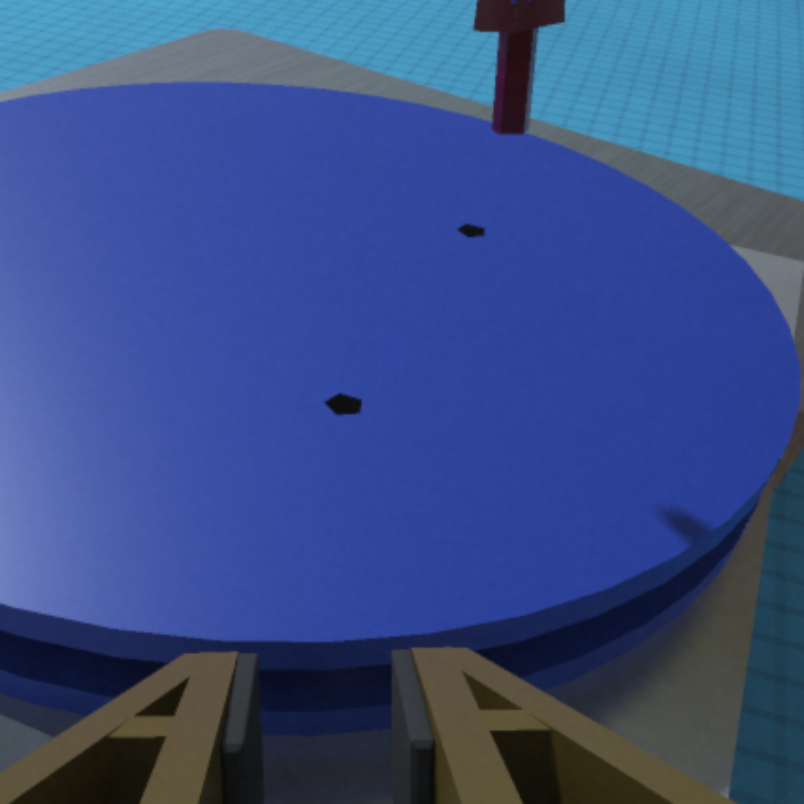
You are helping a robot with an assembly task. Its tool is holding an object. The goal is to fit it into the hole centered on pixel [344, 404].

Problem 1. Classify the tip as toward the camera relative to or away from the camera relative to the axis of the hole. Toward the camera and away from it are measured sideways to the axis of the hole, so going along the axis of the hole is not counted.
away

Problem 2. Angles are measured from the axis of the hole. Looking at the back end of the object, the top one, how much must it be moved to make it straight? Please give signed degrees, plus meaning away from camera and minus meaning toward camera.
-9°

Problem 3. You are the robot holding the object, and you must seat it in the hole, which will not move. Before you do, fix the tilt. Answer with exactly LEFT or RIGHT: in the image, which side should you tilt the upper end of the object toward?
RIGHT

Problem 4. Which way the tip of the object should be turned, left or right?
It should be turned to the left.

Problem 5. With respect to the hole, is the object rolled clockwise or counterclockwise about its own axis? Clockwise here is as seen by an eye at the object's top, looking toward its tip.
clockwise

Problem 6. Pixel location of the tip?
(510, 131)

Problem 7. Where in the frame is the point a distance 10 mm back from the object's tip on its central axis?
(519, 28)

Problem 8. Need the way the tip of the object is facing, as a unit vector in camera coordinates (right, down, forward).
[0.04, 0.83, 0.55]

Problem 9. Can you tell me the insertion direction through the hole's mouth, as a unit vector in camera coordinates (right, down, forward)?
[-0.05, 0.73, 0.69]

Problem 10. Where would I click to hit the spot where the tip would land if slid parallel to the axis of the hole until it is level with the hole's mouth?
(463, 356)
